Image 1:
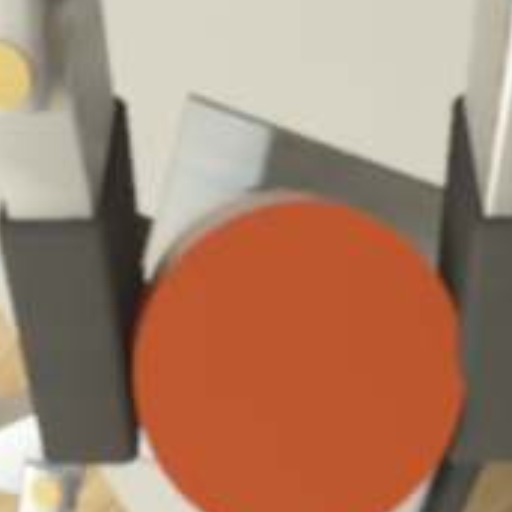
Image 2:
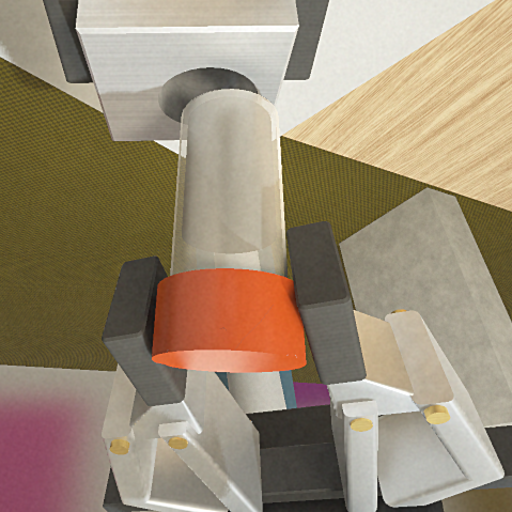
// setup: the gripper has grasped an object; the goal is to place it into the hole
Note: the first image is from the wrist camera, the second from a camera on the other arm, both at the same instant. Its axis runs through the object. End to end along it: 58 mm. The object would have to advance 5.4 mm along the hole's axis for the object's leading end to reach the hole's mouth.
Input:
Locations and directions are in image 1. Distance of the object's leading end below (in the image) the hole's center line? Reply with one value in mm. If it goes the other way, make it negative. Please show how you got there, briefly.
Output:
Tip at [242, 294], hole at [277, 307]
Gap along the axis ≈ 5.4 mm
Pushed straight in, it lands at [239, 292]
Its miss has a component of 14.8 px toward the top of the picture
Scale that way ≈ 8.07 px/mm
Offset = 14.8 / 8.07 = 1.8 mm
=> -1.8
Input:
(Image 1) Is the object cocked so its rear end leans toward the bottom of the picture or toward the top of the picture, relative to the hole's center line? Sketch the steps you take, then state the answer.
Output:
Tip at [242, 294]
50 mm back along its center line: [290, 366]
If it were straight, that would be at [271, 314]
The difference has a component of 52.2 px toward the bottom of the picture
At about 11.45 px/mm, that's 52.2 / 11.45 = 4.6 mm
Its rear end leans asin(4.6 / 50) = 5° that way, so its tip points toward the top of the picture
=> down
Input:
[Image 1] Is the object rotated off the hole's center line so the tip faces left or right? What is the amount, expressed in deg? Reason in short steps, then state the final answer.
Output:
Tip at [242, 294]
50 mm back along its center line: [290, 366]
If it were straight, that would be at [271, 314]
The difference has a component of 19.1 px right
At about 10.77 px/mm, that's 19.1 / 10.77 = 1.8 mm
Its rear end leans asin(1.8 / 50) = 2° that way, so its tip points left
=> 2° left
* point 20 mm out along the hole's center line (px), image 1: [290, 315]
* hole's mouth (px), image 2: [207, 100]
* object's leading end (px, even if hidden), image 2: [229, 118]
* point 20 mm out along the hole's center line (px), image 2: [210, 170]
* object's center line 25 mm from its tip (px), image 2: [228, 207]
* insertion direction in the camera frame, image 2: [-0.02, -0.91, 0.41]
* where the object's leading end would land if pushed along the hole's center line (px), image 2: [228, 100]
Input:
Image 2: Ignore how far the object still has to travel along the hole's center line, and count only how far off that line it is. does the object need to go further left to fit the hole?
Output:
yes
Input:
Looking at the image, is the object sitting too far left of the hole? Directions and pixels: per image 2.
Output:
No
